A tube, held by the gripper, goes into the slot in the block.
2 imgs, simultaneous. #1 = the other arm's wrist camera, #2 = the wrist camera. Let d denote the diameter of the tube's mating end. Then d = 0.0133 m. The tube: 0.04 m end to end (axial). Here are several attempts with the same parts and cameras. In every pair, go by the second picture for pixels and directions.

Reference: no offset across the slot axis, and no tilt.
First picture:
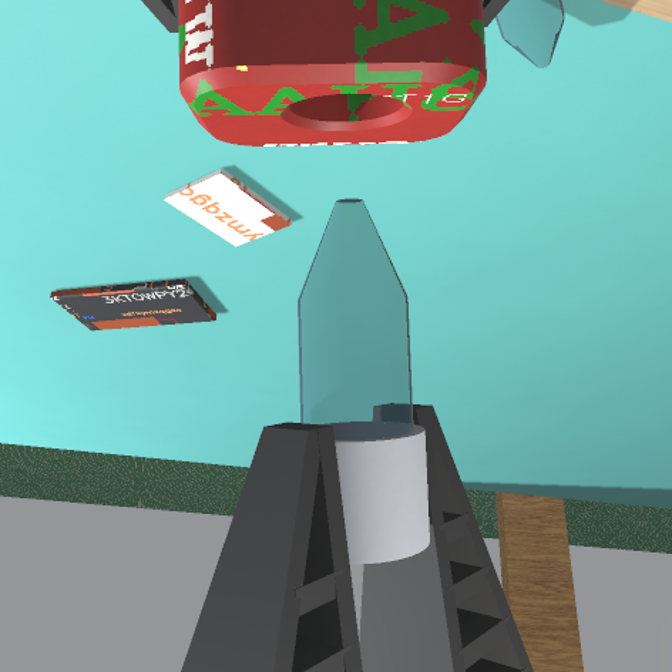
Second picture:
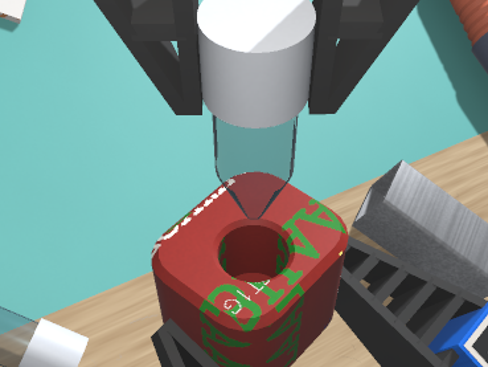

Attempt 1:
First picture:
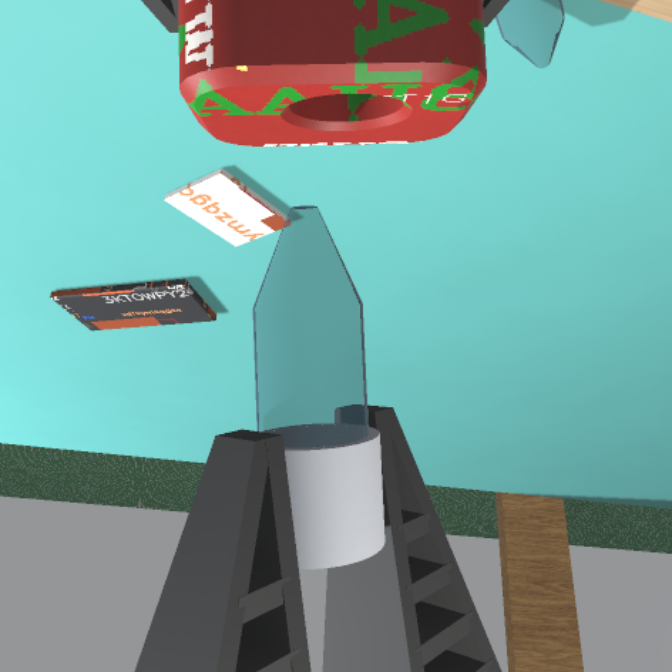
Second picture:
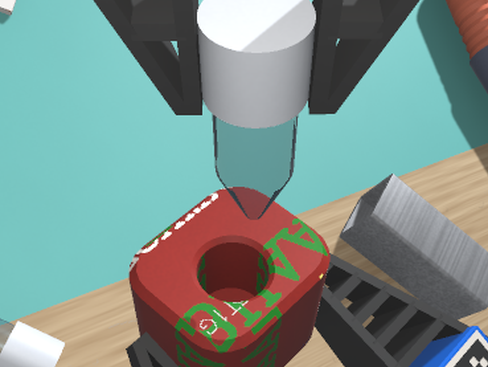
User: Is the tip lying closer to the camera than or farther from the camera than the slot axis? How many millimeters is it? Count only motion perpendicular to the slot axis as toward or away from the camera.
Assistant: 4.5 mm farther

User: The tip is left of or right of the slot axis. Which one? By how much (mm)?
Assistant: 3.4 mm right

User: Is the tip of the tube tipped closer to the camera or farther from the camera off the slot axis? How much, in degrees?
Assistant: 1 degree closer
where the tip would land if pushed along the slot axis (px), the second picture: (251, 250)
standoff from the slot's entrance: 11.5 mm
